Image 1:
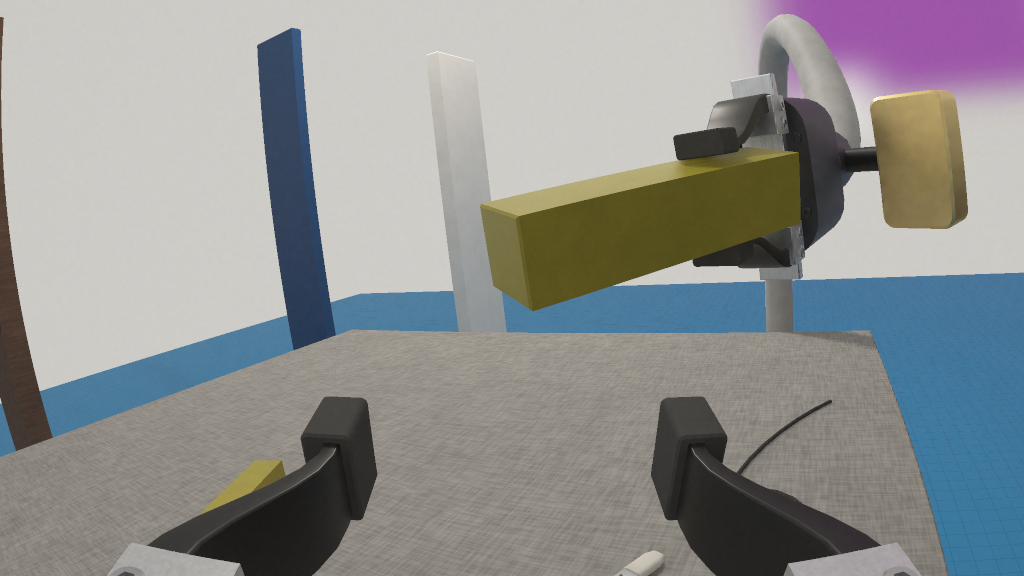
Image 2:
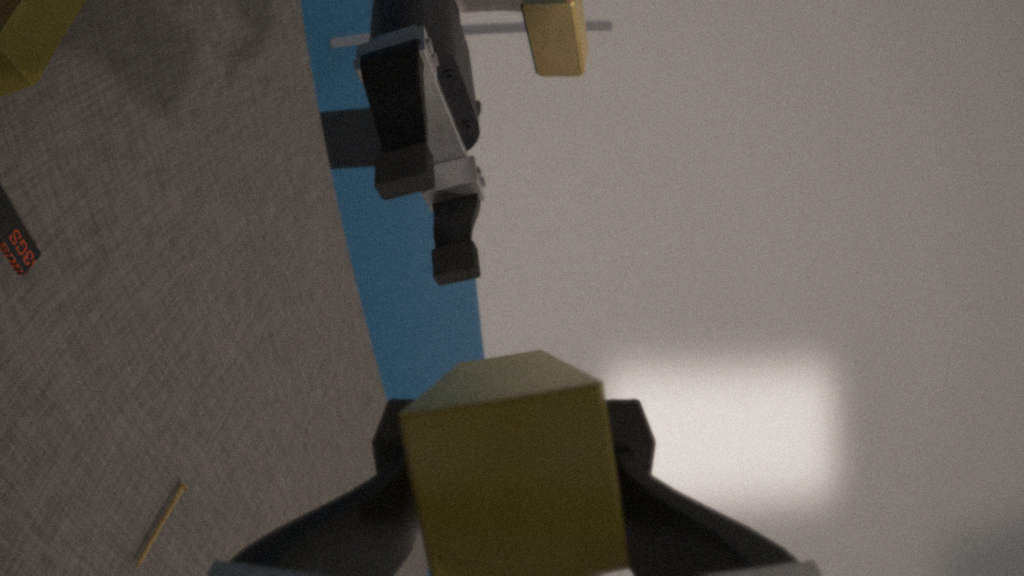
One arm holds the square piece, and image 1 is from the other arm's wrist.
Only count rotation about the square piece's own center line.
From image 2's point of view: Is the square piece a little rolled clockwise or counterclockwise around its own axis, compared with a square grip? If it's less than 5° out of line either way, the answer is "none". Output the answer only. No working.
Counterclockwise

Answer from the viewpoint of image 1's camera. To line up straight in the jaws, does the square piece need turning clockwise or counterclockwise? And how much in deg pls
Counterclockwise, 9°

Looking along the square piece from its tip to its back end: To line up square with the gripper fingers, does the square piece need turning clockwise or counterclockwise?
Counterclockwise

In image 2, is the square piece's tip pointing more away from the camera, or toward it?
Away

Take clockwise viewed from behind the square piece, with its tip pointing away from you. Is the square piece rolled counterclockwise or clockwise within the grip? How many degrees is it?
Counterclockwise, 9°

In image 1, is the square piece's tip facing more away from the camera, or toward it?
Toward
